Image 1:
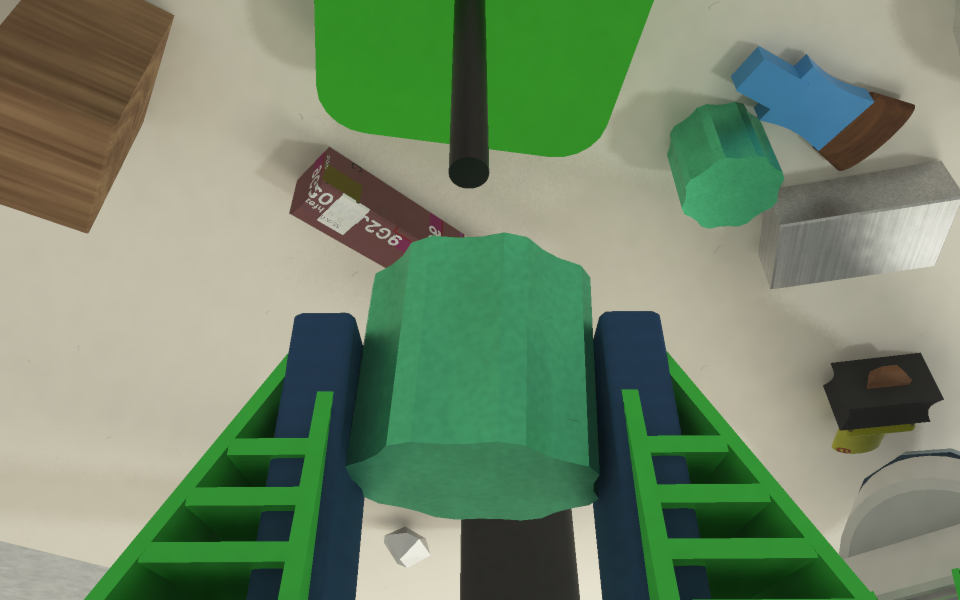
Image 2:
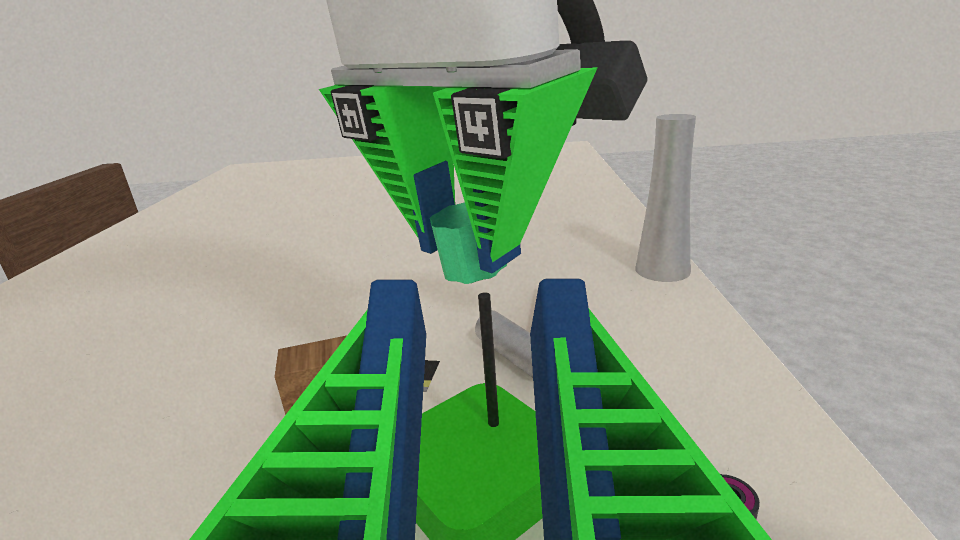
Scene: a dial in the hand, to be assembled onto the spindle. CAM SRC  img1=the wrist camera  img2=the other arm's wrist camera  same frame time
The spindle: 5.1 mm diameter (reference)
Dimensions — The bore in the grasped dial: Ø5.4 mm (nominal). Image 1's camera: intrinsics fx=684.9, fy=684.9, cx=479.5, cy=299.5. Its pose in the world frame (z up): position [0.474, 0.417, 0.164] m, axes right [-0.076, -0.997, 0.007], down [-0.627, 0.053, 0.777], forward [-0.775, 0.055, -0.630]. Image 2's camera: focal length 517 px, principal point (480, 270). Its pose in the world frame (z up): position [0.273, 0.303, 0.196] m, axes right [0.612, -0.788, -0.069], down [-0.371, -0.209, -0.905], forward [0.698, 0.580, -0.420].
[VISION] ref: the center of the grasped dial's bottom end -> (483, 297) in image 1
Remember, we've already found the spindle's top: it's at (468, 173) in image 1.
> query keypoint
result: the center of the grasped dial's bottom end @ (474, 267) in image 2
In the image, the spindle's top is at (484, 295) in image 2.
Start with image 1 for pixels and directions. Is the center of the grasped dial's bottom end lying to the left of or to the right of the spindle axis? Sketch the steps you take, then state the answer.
Leading end at (483, 297), spindle at (468, 173)
Gap along the axis ≈ 15.4 mm
Pushed straight on, it lands at (482, 206)
Its miss has a component of 13.2 px to the right
Scale that way ≈ 7.79 px/mm
Offset = 13.2 / 7.79 = 1.7 mm
Answer: Right
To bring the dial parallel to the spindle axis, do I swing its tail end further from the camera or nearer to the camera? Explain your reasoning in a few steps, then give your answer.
If it were straight, the dial would be seen about 51° from end-on
It's seen about 57° from end-on
Its tail end leans 57 - 51 = 6° further from the camera, so its leading end points nearer to the camera
Answer: Nearer
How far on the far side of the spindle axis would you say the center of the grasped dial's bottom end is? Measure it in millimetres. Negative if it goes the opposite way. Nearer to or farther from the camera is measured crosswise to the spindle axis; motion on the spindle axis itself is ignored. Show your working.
Image 1: leading end at (483, 297), spindle at (468, 173)
Image 2: leading end at (474, 267), spindle at (484, 295)
Let g be the gap along the axis, d the offset away from image 1's camera, and s the offset to the right in image 1
s ≈ 1.7 mm
In image 1 it looks 14.3 mm out along the axis: 0.65 g + 0.76 d - 0.01 s = 14.3
In image 2 it looks 11.2 mm out along the axis: 0.89 g - 0.33 d - 0.32 s = 11.2
Solving: g = 15.3 mm, d = 5.7 mm
Answer: +5.7
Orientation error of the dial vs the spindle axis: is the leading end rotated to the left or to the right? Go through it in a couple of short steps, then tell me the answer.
Leading end at (483, 297)
20 mm back along its center line: (474, 462)
If it were straight, that would be at (485, 453)
The difference has a component of 10.7 px to the left
At about 9.95 px/mm, that's 10.7 / 9.95 = 1.1 mm
Its tail end leans asin(1.1 / 20) = 3° that way, so its leading end points to the right
Answer: Right
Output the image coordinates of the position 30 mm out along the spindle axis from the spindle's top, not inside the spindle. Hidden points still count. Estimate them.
(467, 376)
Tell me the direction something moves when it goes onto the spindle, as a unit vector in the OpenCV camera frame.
[-0.01, -0.78, 0.63]
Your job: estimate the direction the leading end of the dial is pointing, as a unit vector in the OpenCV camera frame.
[0.05, -0.84, 0.54]
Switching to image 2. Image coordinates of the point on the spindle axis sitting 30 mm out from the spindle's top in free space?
(479, 226)
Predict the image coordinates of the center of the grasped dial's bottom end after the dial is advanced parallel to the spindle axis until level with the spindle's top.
(477, 302)
